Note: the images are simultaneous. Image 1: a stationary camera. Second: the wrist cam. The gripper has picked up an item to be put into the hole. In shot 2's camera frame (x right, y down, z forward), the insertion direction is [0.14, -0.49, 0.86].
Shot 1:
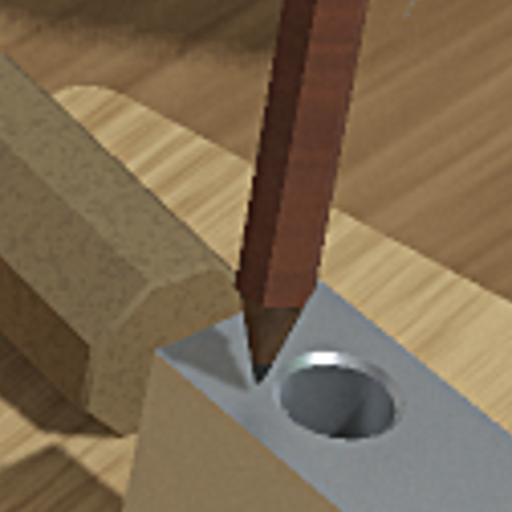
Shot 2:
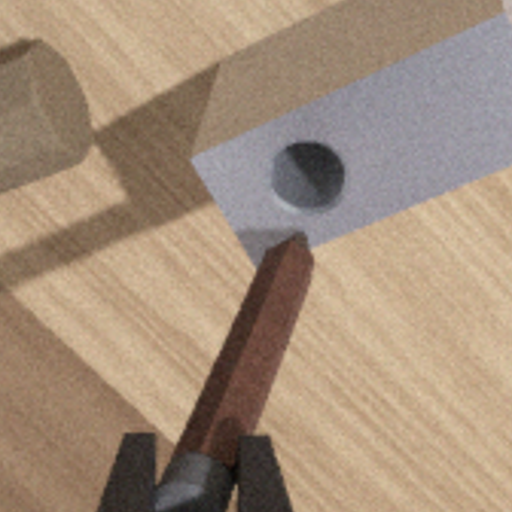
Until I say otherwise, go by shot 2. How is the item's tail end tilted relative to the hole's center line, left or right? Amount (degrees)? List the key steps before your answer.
Leading end at [303, 231]
50 mm back along its center line: [246, 368]
If it were straight, that would be at [286, 376]
The difference has a component of 40.8 px left
At about 6.12 px/mm, that's 40.8 / 6.12 = 6.7 mm
Its tail end leans asin(6.7 / 50) = 8° that way, so its leading end points right
Answer: 8° left
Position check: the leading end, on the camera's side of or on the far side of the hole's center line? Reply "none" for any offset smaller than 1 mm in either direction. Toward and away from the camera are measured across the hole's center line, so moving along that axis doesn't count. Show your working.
Shot 2: leading end at [303, 231], hole at [306, 177]
Shot 1: leading end at [258, 381], hole at [338, 395]
Let g be the gap along the axis, d the offset away from shot 2's camera, and s the offset to the right in shot 2
s ≈ 0.5 mm
In shot 2 it looks 10.7 mm out along the axis: 0.44 g + 0.9 d = 10.7
In shot 1 it looks -0.5 mm out along the axis: 0.78 g - 0.19 d - 0.59 s = -0.5
Solving: g = 2.4 mm, d = 10.7 mm
Answer: far side
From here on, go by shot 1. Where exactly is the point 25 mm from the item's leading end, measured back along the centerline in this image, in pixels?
[289, 208]
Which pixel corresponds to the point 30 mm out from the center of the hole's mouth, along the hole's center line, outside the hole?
[383, 205]
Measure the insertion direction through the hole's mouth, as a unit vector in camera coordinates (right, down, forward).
[-0.06, 0.73, 0.69]
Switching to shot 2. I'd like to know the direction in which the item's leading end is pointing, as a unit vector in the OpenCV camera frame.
[0.27, -0.47, 0.84]
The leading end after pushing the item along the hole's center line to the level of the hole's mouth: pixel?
[303, 226]
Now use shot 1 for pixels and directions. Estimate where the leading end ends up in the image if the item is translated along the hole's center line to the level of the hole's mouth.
[255, 396]
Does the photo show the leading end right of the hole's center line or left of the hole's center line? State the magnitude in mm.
10.1 mm left
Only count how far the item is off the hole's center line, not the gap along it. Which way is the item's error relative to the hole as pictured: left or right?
Left
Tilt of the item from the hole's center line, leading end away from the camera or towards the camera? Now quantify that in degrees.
7° towards
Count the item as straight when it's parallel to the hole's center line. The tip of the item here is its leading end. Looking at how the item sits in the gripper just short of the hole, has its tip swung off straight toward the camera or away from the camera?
Its tip has swung 7° toward the camera.
